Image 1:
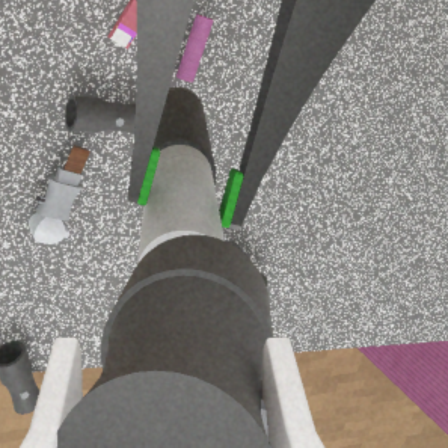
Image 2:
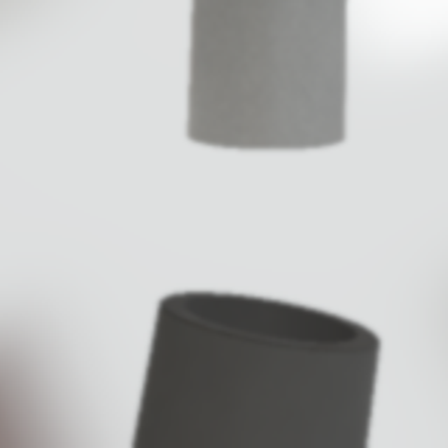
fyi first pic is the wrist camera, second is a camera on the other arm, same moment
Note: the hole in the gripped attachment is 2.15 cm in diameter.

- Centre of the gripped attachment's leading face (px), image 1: [196, 306]
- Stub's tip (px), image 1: [183, 274]
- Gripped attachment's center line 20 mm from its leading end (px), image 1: [188, 351]
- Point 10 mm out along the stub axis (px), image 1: [183, 297]
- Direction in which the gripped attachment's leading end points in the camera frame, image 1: [0.10, -0.01, 0.99]
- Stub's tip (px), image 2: [266, 136]
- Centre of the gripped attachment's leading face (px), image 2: [270, 317]
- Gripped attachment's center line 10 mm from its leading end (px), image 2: [255, 410]
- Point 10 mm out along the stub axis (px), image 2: [264, 218]
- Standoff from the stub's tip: 20.3 mm
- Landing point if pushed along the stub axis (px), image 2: [274, 141]
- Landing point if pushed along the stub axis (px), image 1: [193, 258]
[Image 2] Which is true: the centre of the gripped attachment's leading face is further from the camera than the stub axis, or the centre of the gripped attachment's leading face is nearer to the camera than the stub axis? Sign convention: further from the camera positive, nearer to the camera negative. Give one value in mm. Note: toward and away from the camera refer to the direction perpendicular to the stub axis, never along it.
-4.2
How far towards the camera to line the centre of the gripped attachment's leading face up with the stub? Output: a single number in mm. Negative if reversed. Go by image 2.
-4.2
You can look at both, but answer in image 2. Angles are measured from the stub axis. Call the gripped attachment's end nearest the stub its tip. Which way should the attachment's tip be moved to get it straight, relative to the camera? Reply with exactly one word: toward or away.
toward
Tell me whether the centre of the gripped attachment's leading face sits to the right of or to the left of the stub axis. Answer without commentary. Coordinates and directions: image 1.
Right
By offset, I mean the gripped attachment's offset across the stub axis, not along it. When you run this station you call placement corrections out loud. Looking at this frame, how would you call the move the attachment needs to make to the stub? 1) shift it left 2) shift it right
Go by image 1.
1
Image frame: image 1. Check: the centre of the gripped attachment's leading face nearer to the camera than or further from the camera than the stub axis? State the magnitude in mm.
Nearer, 3.6 mm
